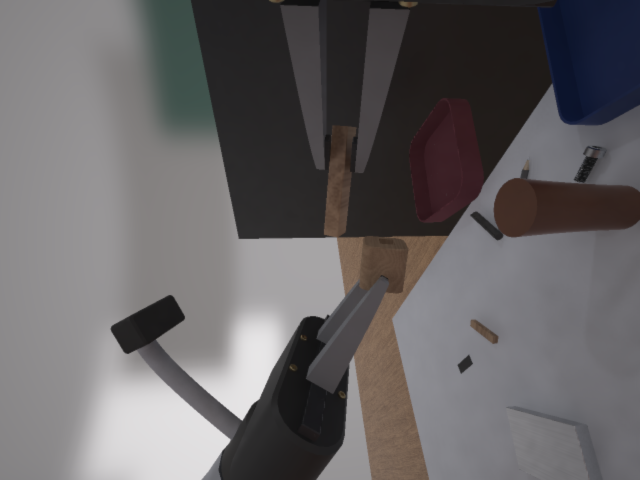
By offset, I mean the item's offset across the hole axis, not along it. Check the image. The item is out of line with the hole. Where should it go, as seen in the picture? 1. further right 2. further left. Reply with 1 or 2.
1

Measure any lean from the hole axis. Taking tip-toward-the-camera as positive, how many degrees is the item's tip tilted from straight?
-5 degrees

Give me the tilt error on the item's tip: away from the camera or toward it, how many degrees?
Away from the camera, 5°

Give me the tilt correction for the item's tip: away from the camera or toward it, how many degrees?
Toward the camera, 5°

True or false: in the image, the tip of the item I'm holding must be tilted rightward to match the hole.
True

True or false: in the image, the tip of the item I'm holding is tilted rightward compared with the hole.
False

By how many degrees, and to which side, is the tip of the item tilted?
2° to the left

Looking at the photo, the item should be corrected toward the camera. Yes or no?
No
